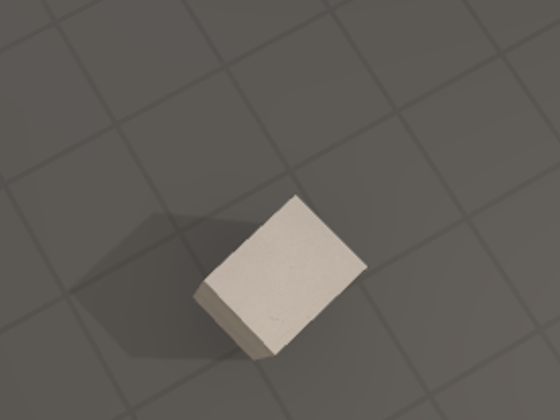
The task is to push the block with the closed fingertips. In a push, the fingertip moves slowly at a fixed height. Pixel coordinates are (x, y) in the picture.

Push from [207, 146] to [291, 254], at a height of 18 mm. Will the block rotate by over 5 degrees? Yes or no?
Yes
